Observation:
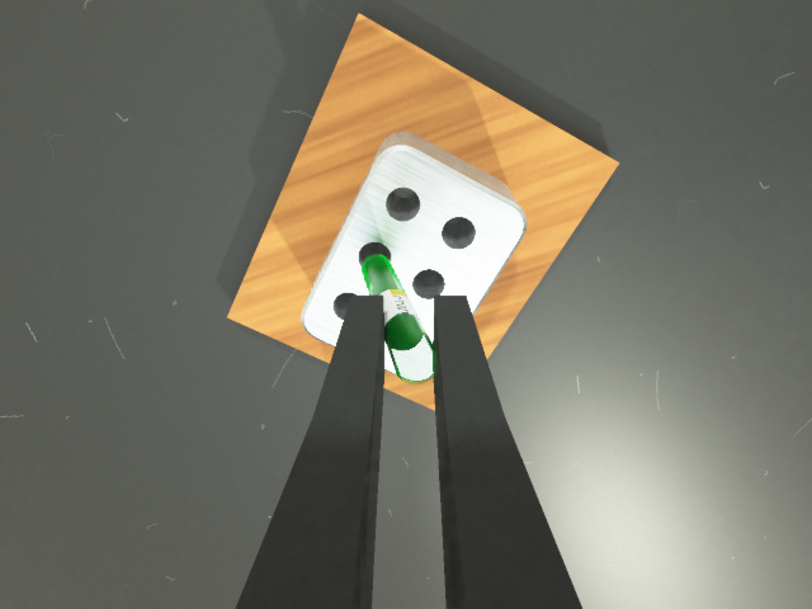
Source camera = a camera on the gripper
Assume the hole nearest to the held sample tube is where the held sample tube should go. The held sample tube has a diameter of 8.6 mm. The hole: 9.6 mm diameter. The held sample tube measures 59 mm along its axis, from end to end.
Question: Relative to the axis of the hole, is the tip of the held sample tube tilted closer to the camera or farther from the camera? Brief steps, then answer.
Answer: Tip at (376, 267)
50 mm back along its center line: (409, 344)
If it were straight, that would be at (359, 356)
The difference has a component of 18.3 px closer to the camera
At about 4.35 px/mm, that's 18.3 / 4.35 = 4.2 mm
Its tail end leans asin(4.2 / 50) = 5° that way, so its tip points farther from the camera
Answer: farther
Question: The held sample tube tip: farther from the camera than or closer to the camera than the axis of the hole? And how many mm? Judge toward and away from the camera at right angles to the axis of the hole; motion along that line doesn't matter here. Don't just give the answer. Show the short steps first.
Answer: Tip at (376, 267), hole at (374, 257)
Gap along the axis ≈ 4.5 mm
Pushed straight in, it lands at (377, 262)
Its miss has a component of 3.8 px farther from the camera
Scale that way ≈ 3.26 px/mm
Offset = 3.8 / 3.26 = 1.2 mm
Answer: 1.2 mm farther
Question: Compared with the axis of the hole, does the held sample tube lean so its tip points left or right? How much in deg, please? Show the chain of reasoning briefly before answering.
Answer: Tip at (376, 267)
50 mm back along its center line: (409, 344)
If it were straight, that would be at (359, 356)
The difference has a component of 45.8 px right
At about 4.97 px/mm, that's 45.8 / 4.97 = 9.2 mm
Its tail end leans asin(9.2 / 50) = 11° that way, so its tip points left
Answer: 11° left
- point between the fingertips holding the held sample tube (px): (408, 329)
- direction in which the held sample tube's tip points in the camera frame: [-0.18, -0.37, 0.91]
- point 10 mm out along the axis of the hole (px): (372, 270)
